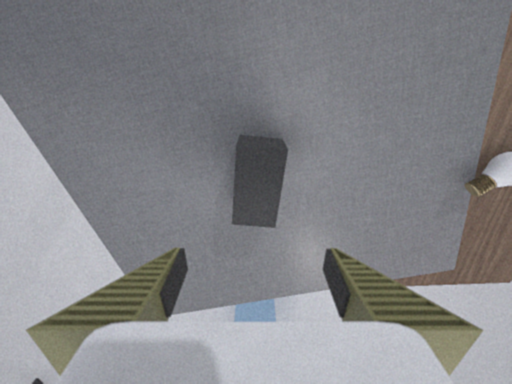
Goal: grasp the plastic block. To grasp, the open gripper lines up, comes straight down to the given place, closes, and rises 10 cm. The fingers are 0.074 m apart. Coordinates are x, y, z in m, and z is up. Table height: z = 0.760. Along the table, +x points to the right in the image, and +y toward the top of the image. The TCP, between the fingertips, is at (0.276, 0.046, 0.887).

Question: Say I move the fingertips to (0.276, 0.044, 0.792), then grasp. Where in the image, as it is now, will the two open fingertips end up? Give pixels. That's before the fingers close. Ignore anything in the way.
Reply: (216, 187) and (295, 187)

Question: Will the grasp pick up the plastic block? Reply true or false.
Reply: true
